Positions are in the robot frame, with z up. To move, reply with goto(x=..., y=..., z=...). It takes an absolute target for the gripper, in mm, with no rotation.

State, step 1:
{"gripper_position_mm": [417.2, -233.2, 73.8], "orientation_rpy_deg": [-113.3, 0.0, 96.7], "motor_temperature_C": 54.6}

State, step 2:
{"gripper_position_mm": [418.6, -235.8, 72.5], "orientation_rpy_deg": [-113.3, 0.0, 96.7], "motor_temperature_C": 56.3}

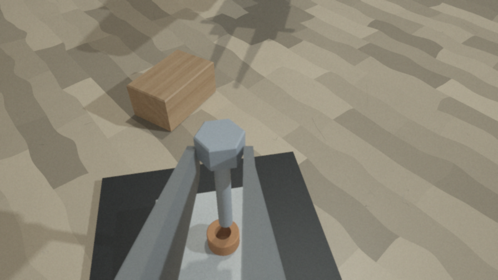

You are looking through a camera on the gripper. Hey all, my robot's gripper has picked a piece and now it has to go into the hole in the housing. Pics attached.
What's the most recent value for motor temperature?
56.3 C
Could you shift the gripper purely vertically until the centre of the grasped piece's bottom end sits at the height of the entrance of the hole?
goto(x=418.6, y=-235.8, z=64.8)
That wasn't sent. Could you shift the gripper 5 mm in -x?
goto(x=413.6, y=-235.8, z=72.5)
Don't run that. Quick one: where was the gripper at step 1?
[417.2, -233.2, 73.8]
